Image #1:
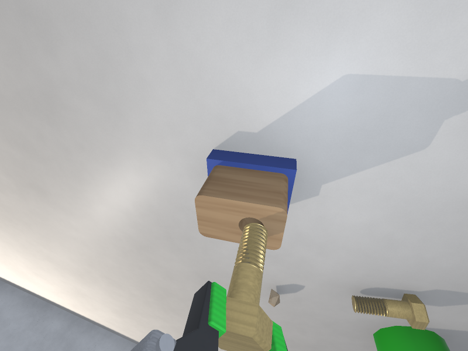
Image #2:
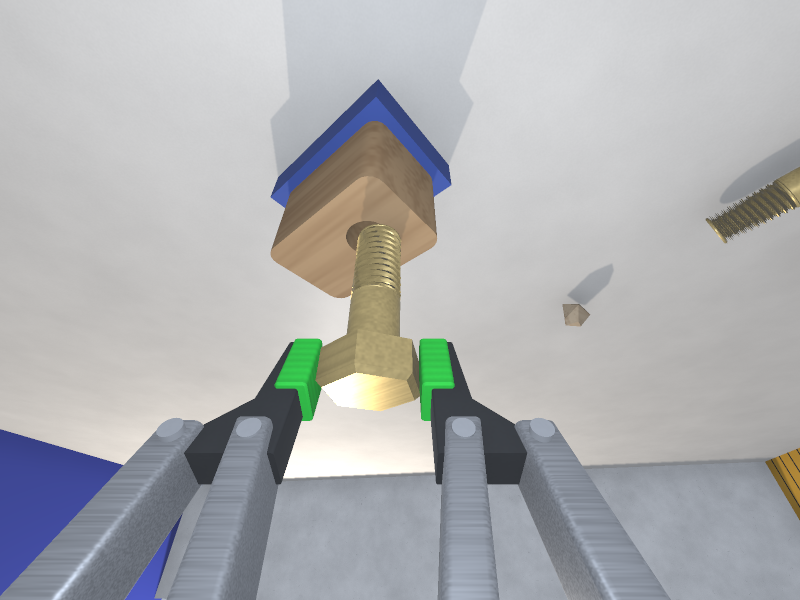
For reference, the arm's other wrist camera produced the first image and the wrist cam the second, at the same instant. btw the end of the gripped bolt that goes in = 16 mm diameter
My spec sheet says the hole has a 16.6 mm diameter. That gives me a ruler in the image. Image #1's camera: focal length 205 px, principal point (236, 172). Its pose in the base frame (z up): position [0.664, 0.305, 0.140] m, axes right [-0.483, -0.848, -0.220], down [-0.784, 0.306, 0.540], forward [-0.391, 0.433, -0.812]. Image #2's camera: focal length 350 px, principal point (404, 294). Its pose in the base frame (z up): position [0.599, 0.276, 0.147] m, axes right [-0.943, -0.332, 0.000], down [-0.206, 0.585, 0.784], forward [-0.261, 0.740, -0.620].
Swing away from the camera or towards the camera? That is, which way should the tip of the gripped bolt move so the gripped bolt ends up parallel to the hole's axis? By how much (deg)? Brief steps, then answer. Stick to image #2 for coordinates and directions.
If it were straight, the gripped bolt would be seen about 43° from end-on
It's seen about 43° from end-on
Its rear end leans 43 - 43 = 0°
Final answer: 0°

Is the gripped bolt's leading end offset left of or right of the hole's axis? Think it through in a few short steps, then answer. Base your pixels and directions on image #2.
Tip at (379, 239), hole at (368, 238)
Gap along the axis ≈ 0.2 mm
Pushed straight in, it lands at (379, 239)
Its miss has a component of 10.8 px right
Scale that way ≈ 2.75 px/mm
Offset = 10.8 / 2.75 = 3.9 mm
Final answer: Right
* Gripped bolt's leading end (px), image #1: (255, 230)
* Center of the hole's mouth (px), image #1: (251, 226)
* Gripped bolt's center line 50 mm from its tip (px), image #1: (239, 319)
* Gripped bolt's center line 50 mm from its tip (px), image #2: (371, 363)
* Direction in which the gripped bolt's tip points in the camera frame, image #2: [0.00, -0.78, 0.62]
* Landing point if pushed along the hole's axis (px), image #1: (255, 230)

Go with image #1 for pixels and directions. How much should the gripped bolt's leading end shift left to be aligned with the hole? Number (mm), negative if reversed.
3.0

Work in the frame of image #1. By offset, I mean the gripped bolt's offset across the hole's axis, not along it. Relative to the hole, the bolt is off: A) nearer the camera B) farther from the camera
B
